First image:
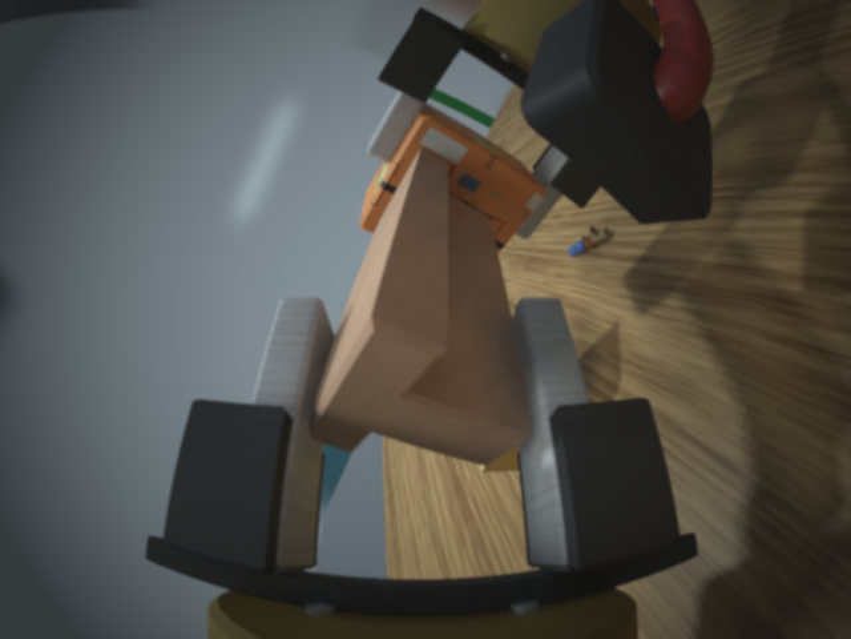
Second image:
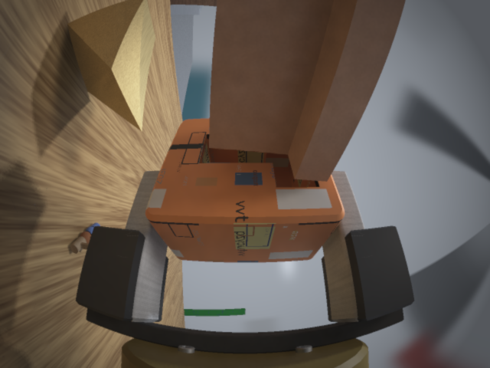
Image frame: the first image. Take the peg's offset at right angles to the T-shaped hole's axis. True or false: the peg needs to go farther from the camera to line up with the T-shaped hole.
True
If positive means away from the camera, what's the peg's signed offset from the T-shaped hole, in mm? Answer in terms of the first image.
-4 mm
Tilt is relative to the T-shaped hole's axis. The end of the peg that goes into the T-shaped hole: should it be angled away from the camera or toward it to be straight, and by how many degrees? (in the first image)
Toward the camera, 4.7°
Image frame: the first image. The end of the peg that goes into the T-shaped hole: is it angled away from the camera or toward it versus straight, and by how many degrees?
Away from the camera, 4.7°
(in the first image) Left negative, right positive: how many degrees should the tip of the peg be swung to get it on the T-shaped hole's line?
-5.4°
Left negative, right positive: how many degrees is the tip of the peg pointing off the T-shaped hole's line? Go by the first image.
5.4°
